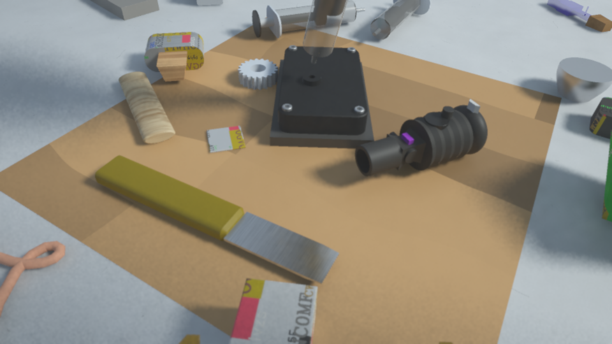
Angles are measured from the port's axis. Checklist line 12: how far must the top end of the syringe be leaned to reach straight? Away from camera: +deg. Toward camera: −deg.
15°
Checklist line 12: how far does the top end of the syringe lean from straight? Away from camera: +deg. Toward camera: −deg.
-15°
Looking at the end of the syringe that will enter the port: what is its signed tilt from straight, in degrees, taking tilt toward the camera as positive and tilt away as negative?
-15°
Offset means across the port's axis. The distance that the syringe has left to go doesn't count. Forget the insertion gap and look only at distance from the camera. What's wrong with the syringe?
Too far from the camera.
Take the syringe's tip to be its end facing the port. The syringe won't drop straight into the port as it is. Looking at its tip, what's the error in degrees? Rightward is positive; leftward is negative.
-10°
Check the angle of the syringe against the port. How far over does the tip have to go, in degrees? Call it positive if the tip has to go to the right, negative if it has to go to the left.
+10°
